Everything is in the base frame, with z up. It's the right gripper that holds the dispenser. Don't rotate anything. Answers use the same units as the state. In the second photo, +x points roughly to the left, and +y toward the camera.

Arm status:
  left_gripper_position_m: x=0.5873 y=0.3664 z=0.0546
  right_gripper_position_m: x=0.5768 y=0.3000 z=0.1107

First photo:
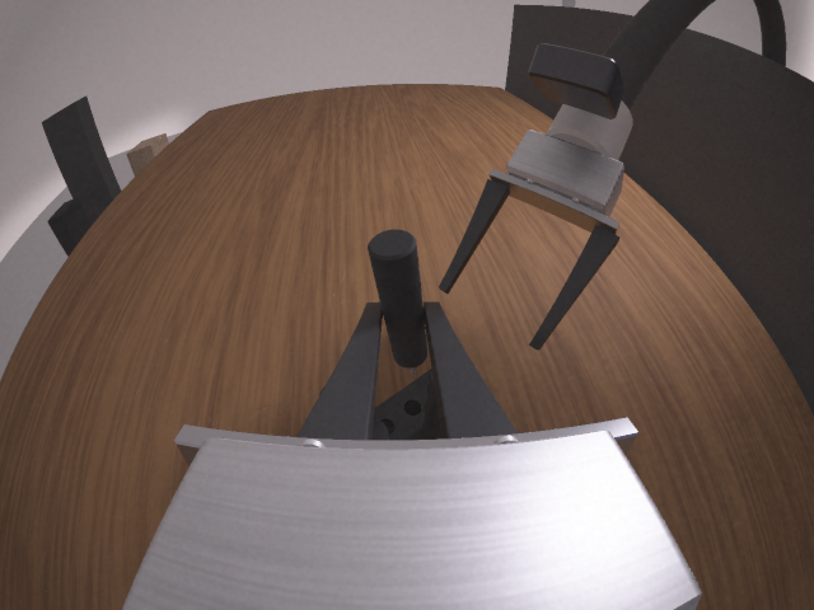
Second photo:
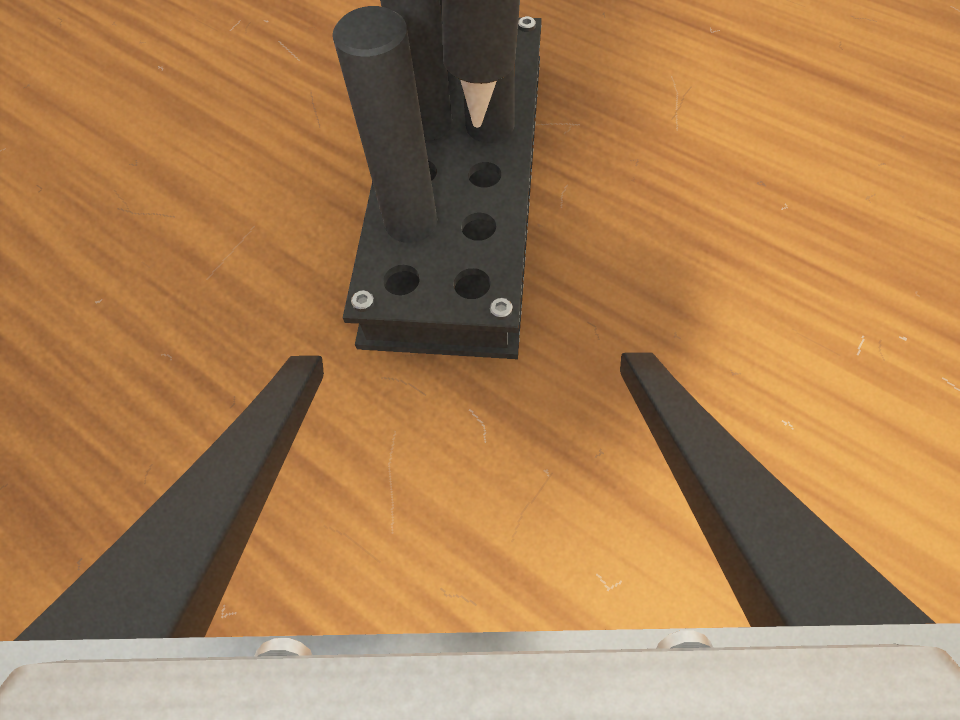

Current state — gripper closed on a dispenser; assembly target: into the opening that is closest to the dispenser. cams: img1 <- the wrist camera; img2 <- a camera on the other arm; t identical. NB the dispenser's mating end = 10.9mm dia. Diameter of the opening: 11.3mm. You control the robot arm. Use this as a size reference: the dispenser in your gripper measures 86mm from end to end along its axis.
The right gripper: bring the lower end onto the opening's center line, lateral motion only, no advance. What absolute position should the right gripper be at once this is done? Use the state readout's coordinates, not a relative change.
x=0.5783 y=0.2993 z=0.1107
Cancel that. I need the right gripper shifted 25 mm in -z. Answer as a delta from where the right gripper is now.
x=0.0000 y=0.0000 z=-0.0250
